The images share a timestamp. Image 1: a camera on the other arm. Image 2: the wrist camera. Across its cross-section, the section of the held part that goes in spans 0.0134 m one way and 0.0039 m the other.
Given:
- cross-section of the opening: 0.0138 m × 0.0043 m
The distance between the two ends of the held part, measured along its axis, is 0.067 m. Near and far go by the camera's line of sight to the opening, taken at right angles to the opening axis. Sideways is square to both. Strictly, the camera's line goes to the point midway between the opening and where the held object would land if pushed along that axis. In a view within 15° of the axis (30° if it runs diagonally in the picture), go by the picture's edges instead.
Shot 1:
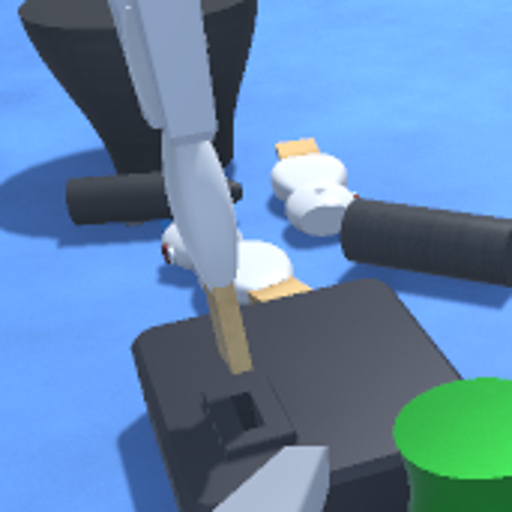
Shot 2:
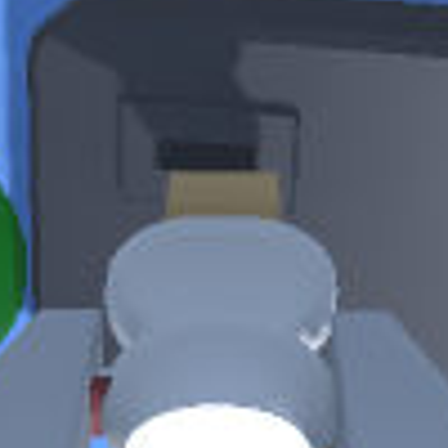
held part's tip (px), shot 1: (236, 362)
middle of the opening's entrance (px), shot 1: (247, 410)
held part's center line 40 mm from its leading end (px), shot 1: (190, 161)
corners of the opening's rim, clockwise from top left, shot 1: (229, 396), (249, 391), (266, 425), (244, 431)
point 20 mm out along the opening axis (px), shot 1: (229, 323)
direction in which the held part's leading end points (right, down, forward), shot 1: [0.11, 0.91, 0.41]
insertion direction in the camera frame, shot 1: [0.04, 0.83, 0.56]
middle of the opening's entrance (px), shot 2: (206, 157)
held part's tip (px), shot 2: (223, 185)
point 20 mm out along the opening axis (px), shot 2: (171, 212)
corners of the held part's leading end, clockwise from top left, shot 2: (173, 171), (274, 172), (274, 200), (173, 199)
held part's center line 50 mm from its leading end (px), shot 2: (219, 366)
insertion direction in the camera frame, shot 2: [0.20, -0.38, 0.90]
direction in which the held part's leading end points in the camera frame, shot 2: [0.01, -0.39, 0.92]
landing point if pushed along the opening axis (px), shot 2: (237, 162)
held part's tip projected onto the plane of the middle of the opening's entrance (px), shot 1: (243, 400)
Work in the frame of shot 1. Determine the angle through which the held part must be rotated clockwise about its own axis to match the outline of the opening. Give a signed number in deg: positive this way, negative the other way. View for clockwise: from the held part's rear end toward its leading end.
1
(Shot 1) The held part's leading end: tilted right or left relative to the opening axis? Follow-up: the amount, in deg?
right, 1°
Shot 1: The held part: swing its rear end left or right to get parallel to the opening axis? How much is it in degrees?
right, 1°
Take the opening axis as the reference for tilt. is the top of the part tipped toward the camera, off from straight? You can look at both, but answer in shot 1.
no
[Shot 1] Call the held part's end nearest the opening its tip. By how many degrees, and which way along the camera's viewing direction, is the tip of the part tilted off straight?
11° toward the camera
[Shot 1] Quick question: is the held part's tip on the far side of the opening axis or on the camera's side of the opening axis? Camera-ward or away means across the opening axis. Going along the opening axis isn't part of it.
far side
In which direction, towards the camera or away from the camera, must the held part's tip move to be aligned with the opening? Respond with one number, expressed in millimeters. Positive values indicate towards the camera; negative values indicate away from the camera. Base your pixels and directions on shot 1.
4
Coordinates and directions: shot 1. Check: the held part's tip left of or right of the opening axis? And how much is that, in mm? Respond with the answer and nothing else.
0 mm
